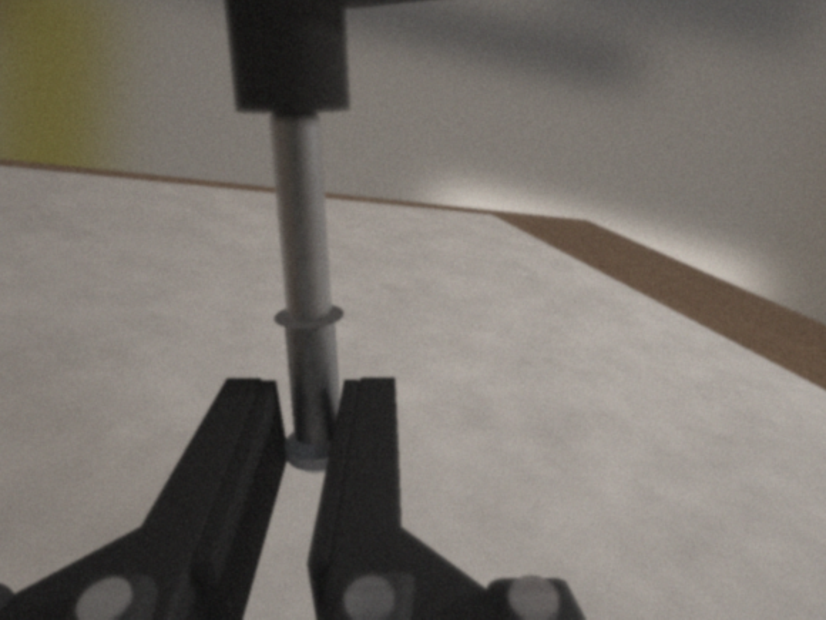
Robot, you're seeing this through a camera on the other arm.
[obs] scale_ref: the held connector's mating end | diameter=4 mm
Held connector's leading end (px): (309, 314)
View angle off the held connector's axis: 69°
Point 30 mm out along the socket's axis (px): (293, 97)
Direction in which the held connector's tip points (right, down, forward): [0.00, 0.95, 0.31]
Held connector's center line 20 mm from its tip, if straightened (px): (292, 84)
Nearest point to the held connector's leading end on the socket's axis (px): (303, 231)
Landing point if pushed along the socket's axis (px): (318, 433)
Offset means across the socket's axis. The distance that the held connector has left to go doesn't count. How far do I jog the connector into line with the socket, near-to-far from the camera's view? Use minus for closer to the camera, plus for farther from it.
+31 mm
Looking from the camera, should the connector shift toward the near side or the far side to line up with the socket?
Far side
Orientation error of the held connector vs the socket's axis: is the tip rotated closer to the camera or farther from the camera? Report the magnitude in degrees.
0°
